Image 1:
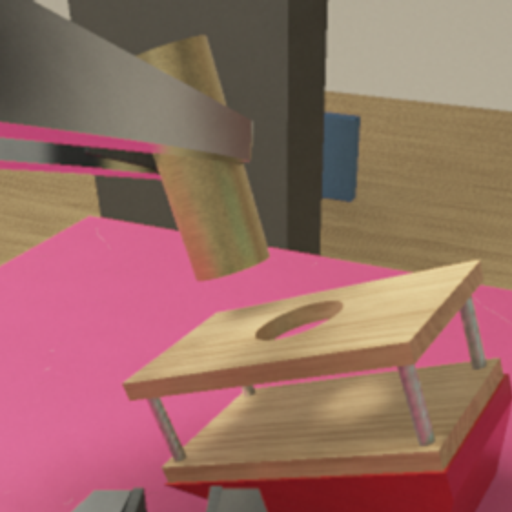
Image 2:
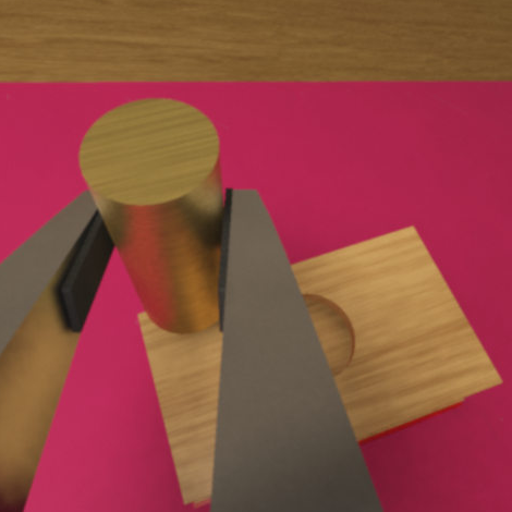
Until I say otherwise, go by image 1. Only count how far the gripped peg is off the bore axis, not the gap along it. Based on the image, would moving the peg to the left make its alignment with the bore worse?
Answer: Yes

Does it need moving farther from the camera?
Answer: No.

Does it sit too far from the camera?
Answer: Yes.

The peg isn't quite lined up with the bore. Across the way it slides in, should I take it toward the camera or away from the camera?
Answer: toward

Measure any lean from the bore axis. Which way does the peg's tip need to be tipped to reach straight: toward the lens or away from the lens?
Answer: Away from the lens, by 2.2°.

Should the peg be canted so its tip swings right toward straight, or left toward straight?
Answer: Right
